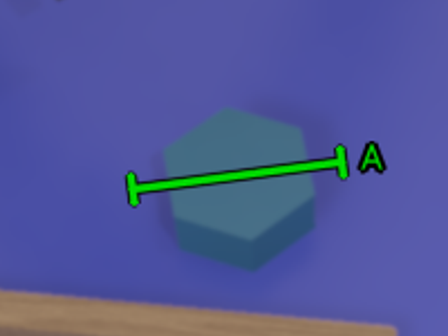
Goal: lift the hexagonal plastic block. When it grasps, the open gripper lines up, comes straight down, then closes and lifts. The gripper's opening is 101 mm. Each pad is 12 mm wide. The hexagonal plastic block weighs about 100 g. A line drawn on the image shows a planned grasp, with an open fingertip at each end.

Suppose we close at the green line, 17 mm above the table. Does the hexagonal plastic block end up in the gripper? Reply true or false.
true
